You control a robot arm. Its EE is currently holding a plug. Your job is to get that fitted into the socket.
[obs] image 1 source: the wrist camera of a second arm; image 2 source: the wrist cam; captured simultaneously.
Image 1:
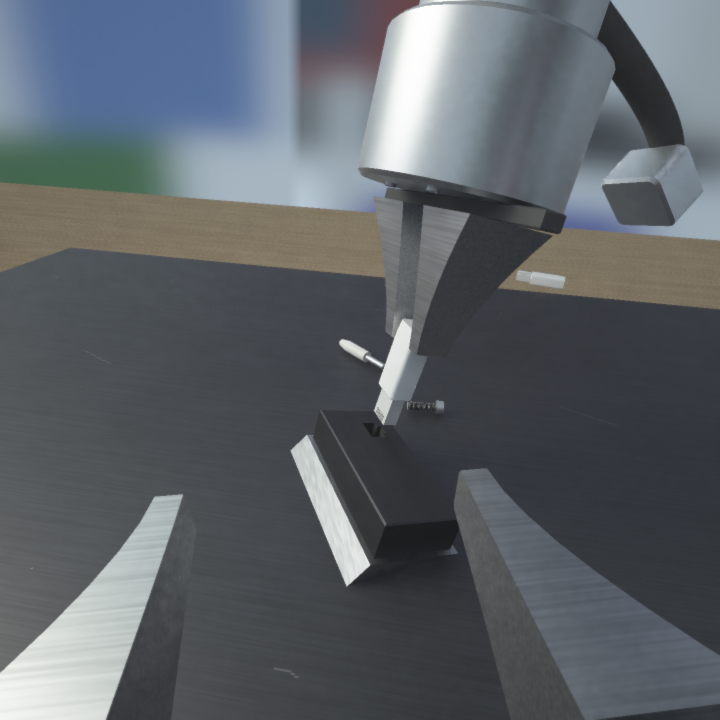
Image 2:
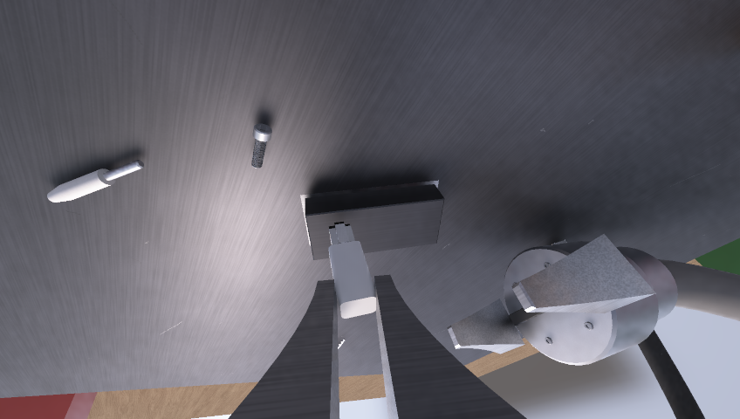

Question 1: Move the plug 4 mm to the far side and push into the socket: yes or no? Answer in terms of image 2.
No. Tilt the plug's rear end 3° left, pivoting on its leading end. Then make that move, and guide it straight in.
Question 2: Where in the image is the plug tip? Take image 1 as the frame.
(384, 418)
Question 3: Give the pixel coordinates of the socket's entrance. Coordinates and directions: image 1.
(373, 429)
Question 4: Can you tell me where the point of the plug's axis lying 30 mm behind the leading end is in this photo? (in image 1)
(404, 364)
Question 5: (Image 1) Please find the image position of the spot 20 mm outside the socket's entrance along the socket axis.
(384, 393)
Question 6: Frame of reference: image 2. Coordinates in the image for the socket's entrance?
(339, 229)
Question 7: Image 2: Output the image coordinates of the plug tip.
(340, 231)
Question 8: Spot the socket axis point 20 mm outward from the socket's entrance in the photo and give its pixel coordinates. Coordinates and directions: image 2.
(343, 254)
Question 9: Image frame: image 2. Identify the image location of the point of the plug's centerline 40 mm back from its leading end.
(354, 290)
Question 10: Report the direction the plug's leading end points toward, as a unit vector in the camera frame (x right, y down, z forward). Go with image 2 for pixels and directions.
[-0.23, -0.56, 0.79]
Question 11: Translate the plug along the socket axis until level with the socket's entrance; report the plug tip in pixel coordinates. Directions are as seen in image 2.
(339, 224)
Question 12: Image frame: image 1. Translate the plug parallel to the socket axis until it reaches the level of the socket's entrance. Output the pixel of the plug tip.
(380, 429)
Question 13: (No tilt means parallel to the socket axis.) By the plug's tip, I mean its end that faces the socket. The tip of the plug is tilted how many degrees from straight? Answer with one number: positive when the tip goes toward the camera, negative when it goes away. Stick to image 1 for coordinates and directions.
-2°
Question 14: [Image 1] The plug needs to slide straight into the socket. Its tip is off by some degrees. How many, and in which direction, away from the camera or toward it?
2 degrees, away from the camera.
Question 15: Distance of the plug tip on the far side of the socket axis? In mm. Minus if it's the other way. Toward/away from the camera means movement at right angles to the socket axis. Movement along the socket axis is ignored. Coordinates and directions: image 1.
2
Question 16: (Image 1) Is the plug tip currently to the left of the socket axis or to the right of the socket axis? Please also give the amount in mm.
right, 3 mm
